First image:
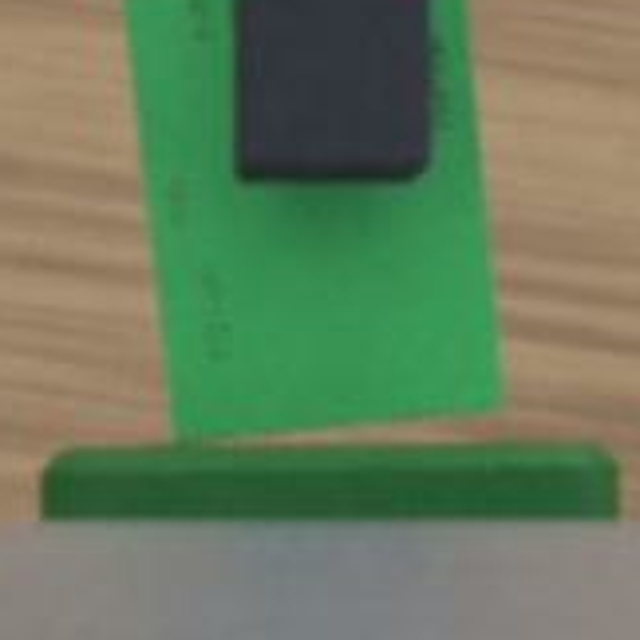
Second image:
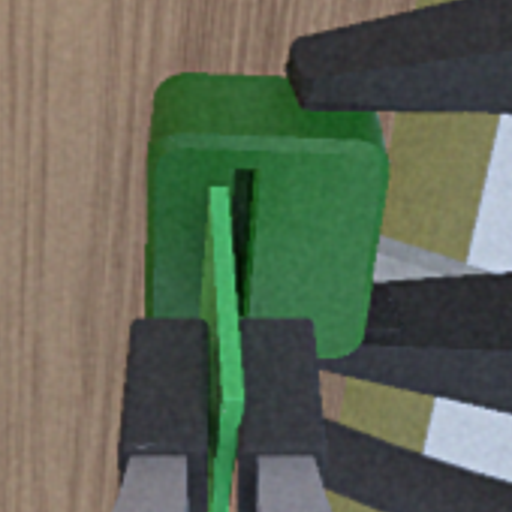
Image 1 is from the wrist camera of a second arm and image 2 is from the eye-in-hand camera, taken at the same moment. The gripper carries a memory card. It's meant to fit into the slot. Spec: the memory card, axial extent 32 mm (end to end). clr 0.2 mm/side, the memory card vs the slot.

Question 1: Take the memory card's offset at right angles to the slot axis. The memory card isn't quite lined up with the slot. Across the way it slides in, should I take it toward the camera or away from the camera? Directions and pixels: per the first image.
toward
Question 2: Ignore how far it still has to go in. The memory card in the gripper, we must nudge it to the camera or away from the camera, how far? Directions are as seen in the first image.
To the camera, 3.5 mm.
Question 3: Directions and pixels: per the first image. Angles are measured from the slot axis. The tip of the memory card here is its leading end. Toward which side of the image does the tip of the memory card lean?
Right
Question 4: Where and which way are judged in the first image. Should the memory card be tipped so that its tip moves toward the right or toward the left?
Its tip should move toward the left.
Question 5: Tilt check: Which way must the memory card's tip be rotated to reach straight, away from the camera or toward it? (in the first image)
The tip must be rotated 3° toward the camera.
